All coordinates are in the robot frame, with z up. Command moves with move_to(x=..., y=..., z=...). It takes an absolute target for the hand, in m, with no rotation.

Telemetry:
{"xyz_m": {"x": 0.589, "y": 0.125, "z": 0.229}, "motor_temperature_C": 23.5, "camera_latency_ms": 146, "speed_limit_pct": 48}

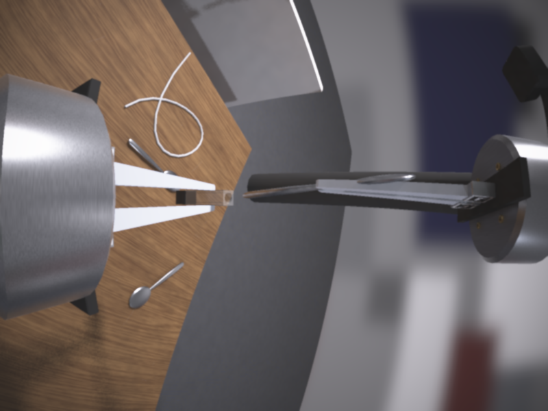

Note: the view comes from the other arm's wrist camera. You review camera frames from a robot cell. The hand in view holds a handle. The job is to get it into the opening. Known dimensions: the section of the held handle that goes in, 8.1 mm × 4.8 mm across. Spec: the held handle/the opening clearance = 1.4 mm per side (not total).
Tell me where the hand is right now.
{"x": 0.589, "y": 0.125, "z": 0.229}
